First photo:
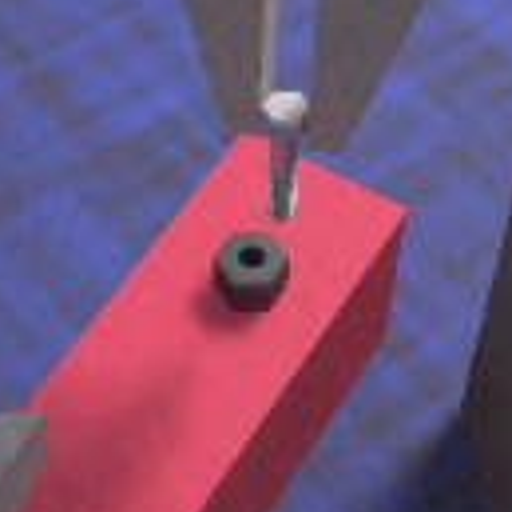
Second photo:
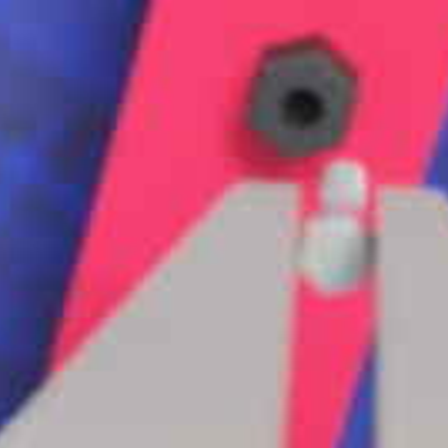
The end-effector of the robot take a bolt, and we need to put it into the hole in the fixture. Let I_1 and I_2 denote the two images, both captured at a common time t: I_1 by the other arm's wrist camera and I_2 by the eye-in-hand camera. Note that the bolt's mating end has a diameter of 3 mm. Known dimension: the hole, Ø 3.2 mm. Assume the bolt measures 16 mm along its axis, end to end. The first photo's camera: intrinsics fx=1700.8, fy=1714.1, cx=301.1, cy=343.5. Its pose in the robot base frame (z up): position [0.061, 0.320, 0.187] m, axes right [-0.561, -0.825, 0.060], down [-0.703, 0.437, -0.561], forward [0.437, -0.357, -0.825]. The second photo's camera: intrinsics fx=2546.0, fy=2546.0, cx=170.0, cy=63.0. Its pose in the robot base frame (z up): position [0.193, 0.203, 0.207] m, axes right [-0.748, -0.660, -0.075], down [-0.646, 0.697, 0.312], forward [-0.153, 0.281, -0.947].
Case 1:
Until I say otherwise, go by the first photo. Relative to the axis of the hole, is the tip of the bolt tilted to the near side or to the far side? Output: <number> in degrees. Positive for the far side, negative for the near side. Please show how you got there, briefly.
Tip at (280, 214)
10 mm back along its center line: (284, 148)
If it were straight, that would be at (284, 152)
The difference has a component of 4.3 px to the far side
At about 7.47 px/mm, that's 4.3 / 7.47 = 0.6 mm
Its rear end leans asin(0.6 / 10) = 3° that way, so its tip points to the near side
=> -3

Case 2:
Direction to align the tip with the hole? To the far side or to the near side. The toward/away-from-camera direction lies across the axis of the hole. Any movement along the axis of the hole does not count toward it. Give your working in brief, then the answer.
The first photo: tip at (280, 214), hole at (252, 257)
The second photo: tip at (343, 181), hole at (302, 108)
Let g be the gap along the axis, d the offset away from the first photo's camera, and s the offset to the right in the first photo
s ≈ 2.8 mm
In the first photo it looks 4.8 mm out along the axis: 0.6 g + 0.8 d - 0.01 s = 4.8
In the second photo it looks 4.7 mm out along the axis: 0.33 g - 0.91 d - 0.25 s = 4.7
Solving: g = 10.8 mm, d = -2.0 mm
=> far side

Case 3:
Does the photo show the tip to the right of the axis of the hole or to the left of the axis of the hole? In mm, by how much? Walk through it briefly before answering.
Tip at (280, 214), hole at (252, 257)
Gap along the axis ≈ 10.7 mm
Pushed straight in, it lands at (275, 273)
Its miss has a component of 24.4 px right
Scale that way ≈ 8.84 px/mm
Offset = 24.4 / 8.84 = 2.8 mm
=> right, 2.8 mm

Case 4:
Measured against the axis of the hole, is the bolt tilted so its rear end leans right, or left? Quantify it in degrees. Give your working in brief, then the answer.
Tip at (280, 214)
10 mm back along its center line: (284, 148)
If it were straight, that would be at (284, 152)
The difference has a component of 1.0 px left
At about 9.72 px/mm, that's 1.0 / 9.72 = 0.1 mm
Its rear end leans asin(0.1 / 10) = 1° that way, so its tip points right
=> left, 1°
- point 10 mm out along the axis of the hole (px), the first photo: (255, 201)
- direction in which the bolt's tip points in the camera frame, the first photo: [-0.05, 0.61, 0.79]
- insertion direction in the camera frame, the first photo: [-0.06, 0.56, 0.83]
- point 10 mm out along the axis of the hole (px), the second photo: (298, 156)
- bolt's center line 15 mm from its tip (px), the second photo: (336, 253)
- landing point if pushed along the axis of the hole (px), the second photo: (345, 128)
